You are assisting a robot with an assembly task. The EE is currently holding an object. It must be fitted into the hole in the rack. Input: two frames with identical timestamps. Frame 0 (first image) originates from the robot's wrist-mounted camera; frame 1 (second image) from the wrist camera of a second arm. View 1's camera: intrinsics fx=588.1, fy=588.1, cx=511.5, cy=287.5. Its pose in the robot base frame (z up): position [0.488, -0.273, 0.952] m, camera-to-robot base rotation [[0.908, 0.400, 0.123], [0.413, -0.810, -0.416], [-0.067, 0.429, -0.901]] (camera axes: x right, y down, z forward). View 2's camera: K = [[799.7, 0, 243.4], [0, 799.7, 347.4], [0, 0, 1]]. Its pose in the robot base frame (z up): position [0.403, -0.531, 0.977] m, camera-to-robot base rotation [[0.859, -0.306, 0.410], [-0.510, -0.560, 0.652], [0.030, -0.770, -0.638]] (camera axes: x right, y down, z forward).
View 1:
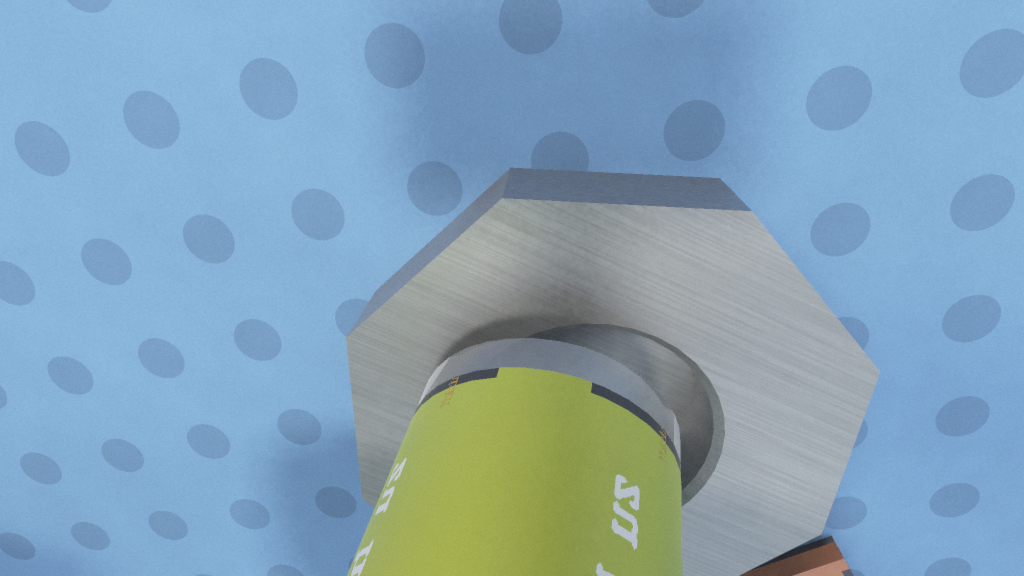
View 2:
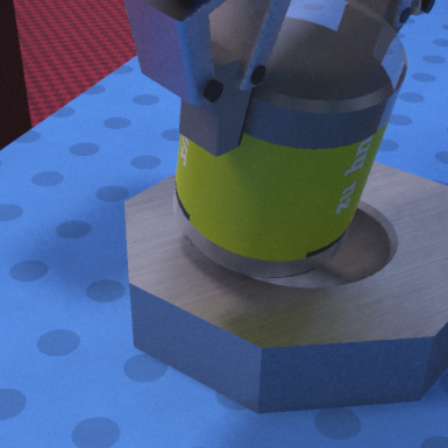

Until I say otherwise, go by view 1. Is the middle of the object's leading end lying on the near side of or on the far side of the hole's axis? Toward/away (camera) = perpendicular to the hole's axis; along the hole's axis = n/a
near side

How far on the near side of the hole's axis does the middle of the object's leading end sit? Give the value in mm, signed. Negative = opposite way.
10.5

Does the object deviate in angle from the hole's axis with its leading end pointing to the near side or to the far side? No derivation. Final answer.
near side

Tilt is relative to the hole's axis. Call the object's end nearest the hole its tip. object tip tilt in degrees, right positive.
9

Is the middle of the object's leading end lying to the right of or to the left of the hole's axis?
left

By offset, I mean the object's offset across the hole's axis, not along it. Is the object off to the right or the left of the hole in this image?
The left
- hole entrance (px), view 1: (588,439)
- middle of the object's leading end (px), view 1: (548,423)
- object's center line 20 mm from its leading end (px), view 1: (531,507)
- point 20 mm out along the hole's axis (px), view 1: (593,504)
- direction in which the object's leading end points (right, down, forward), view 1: [0.20, -0.63, 0.75]
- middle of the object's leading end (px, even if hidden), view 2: (260,214)
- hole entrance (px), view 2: (301,232)
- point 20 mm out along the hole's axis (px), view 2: (306,175)
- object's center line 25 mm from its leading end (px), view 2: (274,153)
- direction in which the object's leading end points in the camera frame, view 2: [-0.15, 0.57, 0.81]
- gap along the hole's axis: 7.4 mm
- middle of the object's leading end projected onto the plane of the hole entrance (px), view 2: (259,234)
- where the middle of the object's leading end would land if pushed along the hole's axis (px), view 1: (548,403)

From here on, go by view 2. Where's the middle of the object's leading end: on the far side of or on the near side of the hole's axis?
near side

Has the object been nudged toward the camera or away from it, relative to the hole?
Toward it
